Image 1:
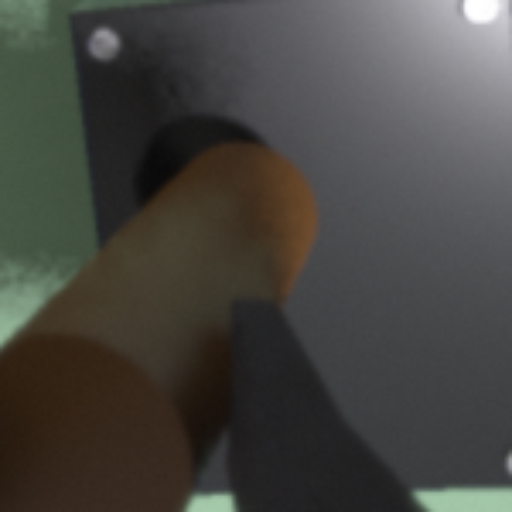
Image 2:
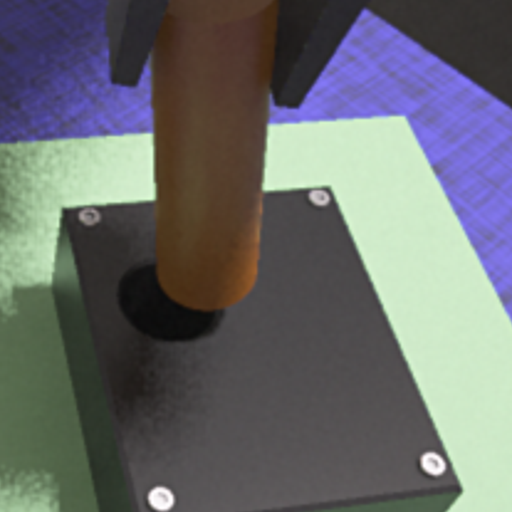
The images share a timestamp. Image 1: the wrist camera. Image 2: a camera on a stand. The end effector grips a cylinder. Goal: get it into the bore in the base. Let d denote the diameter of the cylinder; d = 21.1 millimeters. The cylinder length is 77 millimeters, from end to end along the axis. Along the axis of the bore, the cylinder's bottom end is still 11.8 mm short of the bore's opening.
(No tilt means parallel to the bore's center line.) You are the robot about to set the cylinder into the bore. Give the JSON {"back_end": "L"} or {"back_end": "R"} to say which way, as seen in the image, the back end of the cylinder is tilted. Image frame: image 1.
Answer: {"back_end": "L"}
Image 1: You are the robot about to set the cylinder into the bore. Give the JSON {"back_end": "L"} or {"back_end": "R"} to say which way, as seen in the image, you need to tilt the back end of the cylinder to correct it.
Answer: {"back_end": "R"}
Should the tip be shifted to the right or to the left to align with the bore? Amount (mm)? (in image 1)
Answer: 6 mm left
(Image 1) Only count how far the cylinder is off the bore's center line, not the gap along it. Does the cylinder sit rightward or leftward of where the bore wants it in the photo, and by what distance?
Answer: Rightward, 6 mm
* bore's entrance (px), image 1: [206, 184]
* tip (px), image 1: [244, 212]
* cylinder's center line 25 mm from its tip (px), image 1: [206, 265]
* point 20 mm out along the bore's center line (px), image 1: [199, 222]
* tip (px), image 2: [206, 269]
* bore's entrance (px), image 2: [168, 298]
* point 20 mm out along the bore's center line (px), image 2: [184, 242]
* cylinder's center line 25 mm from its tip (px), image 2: [208, 192]
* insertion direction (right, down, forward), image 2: [-0.08, 0.64, 0.77]
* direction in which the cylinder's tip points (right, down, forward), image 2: [0.09, 0.64, 0.76]
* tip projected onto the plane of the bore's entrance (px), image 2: [196, 301]
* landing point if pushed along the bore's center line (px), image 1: [245, 190]
